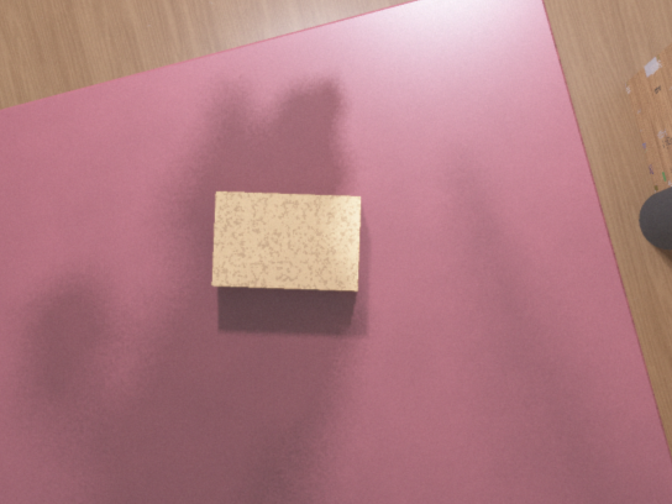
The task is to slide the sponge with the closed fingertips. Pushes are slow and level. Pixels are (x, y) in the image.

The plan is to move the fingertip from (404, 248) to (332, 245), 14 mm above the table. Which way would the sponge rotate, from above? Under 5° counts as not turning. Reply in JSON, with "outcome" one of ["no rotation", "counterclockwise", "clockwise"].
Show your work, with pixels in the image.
In the image, it goes mostly left.
The center of mass is at (287, 242).
The push's line passes through the center of mass.
Pushing left, through the center of mass, slides it with almost no turn.
Answer: {"outcome": "no rotation"}
